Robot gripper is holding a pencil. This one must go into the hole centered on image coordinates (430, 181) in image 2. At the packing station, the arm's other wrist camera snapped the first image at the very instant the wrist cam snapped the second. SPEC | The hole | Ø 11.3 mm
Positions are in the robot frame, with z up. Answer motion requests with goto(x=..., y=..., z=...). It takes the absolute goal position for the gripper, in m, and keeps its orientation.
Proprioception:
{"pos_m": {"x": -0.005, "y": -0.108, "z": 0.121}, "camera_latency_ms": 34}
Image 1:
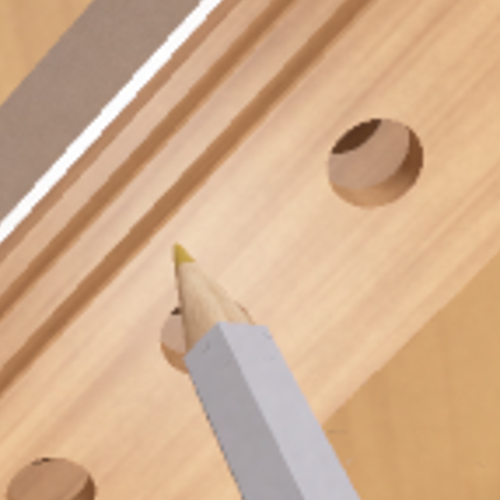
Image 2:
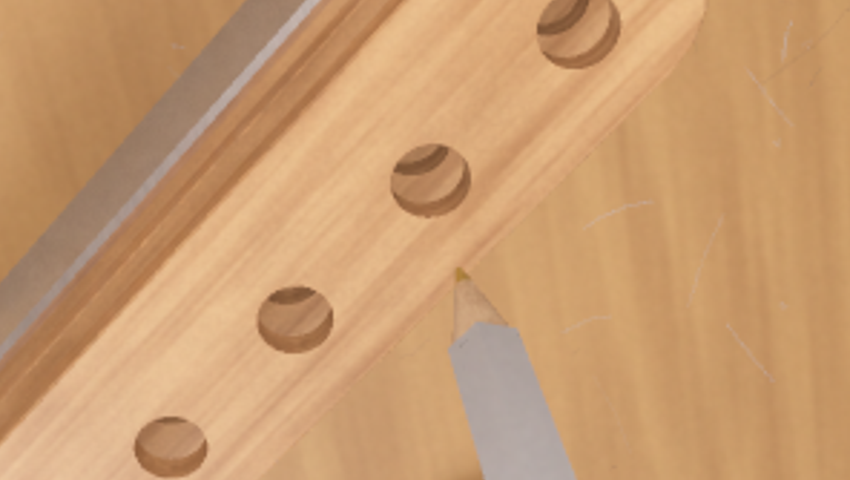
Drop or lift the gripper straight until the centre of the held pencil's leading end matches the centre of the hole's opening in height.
goto(x=-0.005, y=-0.108, z=0.119)
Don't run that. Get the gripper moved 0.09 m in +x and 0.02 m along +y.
goto(x=0.085, y=-0.088, z=0.121)
